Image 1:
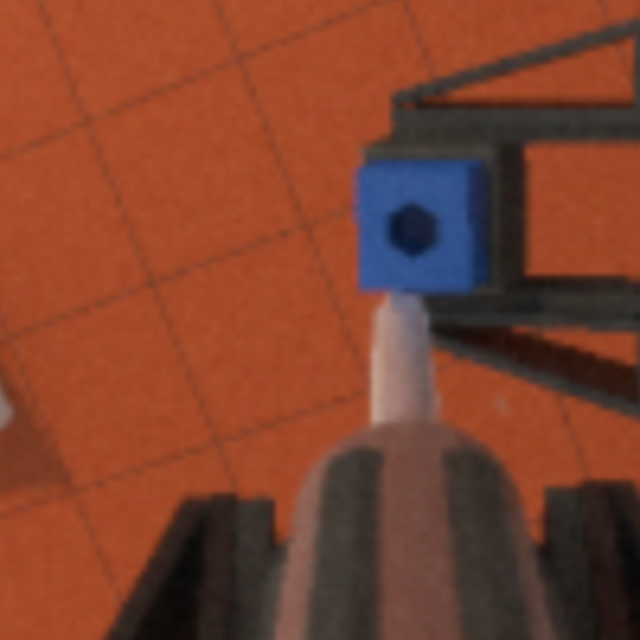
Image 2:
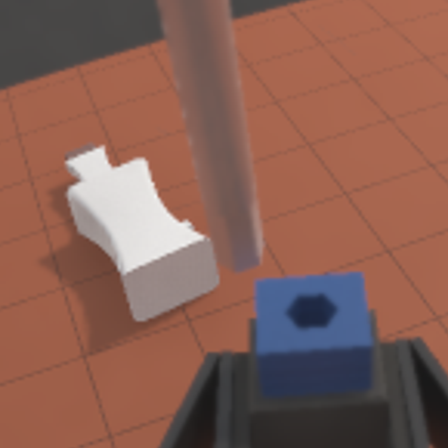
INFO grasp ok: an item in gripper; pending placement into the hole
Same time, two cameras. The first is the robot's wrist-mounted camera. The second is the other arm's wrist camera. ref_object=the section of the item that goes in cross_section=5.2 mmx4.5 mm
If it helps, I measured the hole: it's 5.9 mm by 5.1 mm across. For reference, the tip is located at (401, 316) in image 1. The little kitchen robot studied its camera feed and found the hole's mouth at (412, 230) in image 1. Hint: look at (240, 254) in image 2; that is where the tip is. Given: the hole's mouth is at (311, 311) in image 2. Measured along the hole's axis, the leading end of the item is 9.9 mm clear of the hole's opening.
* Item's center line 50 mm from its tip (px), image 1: (406, 449)
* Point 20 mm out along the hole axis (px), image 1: (359, 262)
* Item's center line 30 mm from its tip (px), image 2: (200, 38)
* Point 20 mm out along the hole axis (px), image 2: (300, 163)
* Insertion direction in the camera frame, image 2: [0.07, 0.75, 0.66]
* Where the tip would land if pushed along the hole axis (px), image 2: (249, 322)
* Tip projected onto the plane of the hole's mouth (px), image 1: (425, 297)
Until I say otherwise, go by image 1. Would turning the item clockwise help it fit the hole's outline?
Yes.
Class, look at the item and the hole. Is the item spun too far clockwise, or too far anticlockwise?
anticlockwise
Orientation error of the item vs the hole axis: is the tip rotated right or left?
Left
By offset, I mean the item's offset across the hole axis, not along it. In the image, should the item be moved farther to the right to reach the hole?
No
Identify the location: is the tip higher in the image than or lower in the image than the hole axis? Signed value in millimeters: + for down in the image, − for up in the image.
7
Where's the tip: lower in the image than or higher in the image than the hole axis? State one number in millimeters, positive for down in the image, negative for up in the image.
7
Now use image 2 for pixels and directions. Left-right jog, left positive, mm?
-7 mm
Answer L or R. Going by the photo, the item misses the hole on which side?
L
